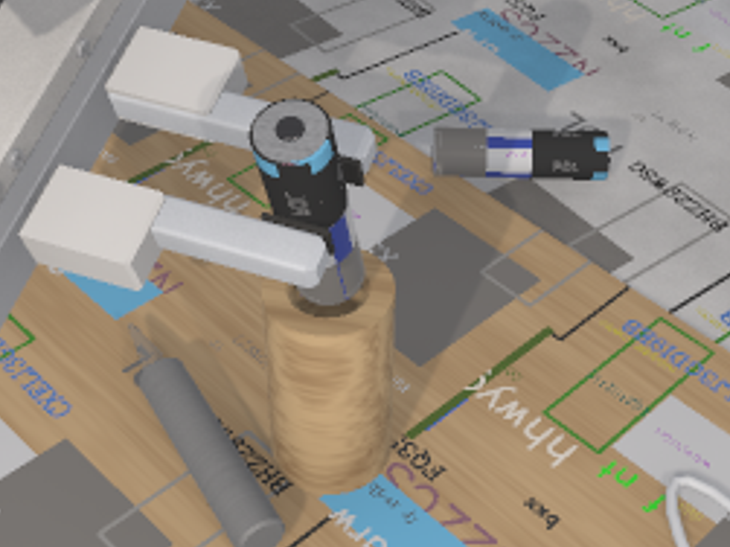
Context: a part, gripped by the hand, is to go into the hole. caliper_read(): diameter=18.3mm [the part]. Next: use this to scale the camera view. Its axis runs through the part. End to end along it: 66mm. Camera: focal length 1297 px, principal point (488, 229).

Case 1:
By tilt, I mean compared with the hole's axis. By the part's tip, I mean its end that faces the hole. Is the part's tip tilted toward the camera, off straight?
No.
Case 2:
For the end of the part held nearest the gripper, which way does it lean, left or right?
left
